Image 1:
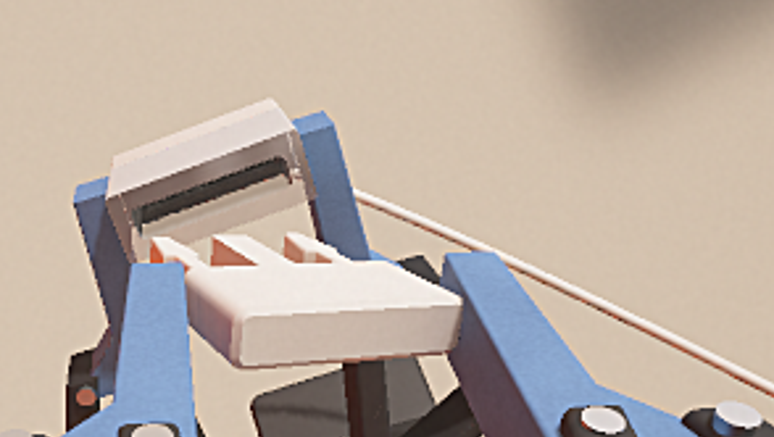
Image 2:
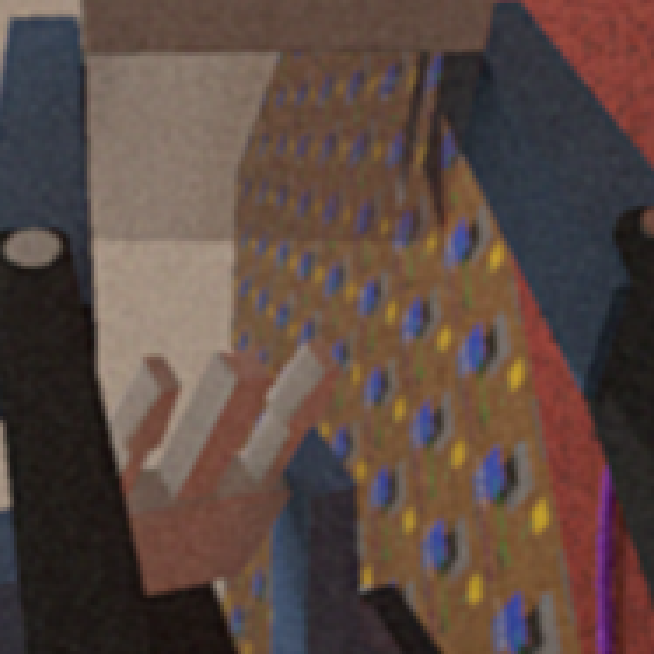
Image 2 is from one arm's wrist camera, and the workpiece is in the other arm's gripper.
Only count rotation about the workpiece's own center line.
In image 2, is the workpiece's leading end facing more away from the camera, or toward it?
Toward
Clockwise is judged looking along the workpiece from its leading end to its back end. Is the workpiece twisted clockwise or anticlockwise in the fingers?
Anticlockwise
